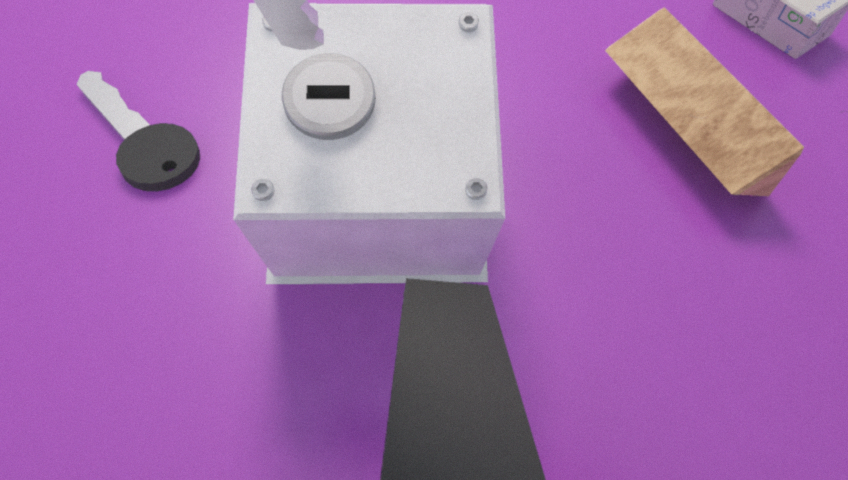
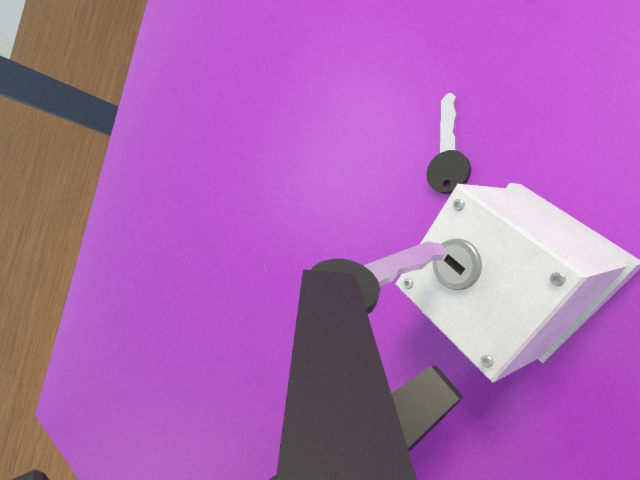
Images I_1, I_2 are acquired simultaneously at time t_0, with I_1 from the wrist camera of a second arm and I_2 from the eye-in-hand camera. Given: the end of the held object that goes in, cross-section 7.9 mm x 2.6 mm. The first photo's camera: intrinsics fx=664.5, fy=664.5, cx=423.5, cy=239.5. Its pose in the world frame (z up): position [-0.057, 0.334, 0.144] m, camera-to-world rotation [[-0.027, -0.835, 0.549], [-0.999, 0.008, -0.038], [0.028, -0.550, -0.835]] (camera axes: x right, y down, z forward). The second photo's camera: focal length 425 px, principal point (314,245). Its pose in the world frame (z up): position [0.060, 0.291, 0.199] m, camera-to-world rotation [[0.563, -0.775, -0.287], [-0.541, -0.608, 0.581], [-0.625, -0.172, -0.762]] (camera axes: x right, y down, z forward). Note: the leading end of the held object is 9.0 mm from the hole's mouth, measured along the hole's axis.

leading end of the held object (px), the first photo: (305,42)
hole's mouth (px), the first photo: (328,92)
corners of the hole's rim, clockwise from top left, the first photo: (306,85), (350,85), (349,99), (306,99)
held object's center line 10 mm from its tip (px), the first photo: (297,24)
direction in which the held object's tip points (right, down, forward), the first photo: [-0.03, 0.01, 1.00]
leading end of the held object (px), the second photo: (441,248)
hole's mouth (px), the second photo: (454,264)
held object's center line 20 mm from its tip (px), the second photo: (397,265)
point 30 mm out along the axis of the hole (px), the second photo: (402,271)
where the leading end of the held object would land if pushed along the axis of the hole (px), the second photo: (455,247)
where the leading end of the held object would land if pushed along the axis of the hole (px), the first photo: (311,69)
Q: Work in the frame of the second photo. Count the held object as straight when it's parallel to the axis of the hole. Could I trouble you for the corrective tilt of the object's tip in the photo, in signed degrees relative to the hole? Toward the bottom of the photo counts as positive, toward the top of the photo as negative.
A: +12°
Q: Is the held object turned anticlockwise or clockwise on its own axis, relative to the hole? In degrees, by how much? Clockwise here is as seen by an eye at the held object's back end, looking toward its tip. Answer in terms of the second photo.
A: anticlockwise, 1 degree
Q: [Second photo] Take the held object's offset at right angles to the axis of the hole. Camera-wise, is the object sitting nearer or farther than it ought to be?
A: nearer
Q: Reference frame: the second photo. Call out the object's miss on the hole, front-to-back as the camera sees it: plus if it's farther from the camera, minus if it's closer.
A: -1 mm
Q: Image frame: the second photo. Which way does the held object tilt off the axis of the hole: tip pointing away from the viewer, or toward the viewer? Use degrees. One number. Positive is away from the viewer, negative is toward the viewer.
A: -13
